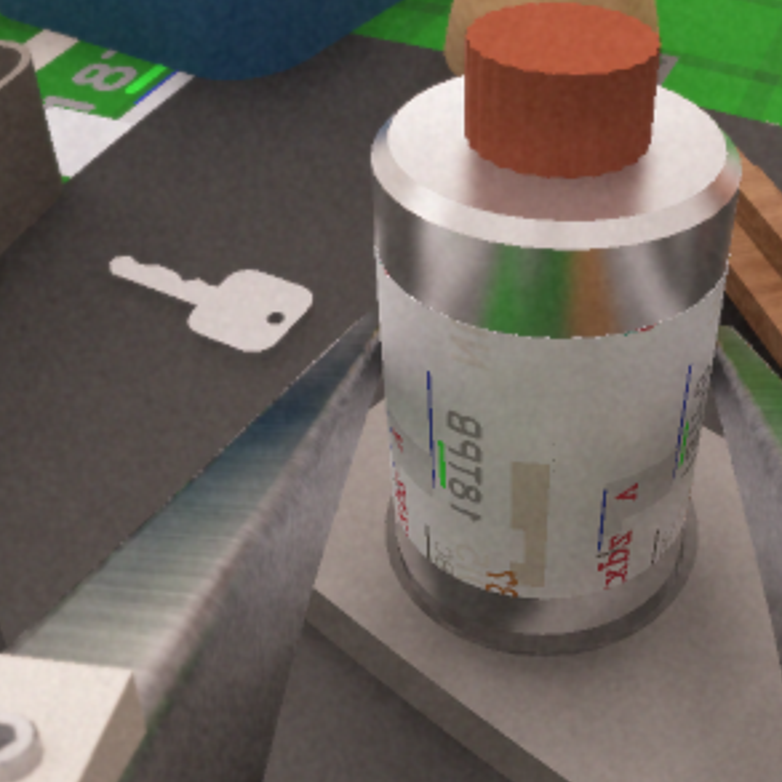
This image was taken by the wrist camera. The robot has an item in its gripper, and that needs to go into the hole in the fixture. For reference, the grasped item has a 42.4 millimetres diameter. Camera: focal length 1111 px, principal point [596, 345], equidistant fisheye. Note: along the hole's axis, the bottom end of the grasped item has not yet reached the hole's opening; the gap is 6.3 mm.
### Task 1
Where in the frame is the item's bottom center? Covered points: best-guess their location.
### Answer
[539, 529]
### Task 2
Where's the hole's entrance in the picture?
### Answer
[541, 522]
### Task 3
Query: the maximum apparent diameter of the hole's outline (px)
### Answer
287 px
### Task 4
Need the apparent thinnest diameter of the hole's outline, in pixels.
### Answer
226 px
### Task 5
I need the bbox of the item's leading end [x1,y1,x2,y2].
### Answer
[411, 443, 666, 631]
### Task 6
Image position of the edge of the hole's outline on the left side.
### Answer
[398, 517]
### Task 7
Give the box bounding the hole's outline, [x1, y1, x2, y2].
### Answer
[398, 418, 685, 644]
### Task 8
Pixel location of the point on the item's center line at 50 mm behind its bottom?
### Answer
[552, 246]
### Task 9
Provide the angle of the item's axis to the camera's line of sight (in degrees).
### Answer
43°
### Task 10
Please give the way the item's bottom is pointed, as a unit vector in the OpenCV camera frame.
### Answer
[-0.06, 0.79, 0.61]
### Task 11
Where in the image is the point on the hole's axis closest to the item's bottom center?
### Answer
[542, 497]
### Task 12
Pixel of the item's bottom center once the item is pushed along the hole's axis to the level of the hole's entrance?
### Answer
[538, 554]
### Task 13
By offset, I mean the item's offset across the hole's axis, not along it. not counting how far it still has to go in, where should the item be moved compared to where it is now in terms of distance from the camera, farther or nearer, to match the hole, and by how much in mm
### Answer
farther, 6.4 mm
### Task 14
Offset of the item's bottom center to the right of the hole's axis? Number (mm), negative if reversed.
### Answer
-0.4
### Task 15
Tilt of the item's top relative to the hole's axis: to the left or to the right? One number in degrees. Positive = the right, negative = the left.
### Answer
1
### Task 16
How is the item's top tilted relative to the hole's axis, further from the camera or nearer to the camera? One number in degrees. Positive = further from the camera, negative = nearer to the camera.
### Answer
5
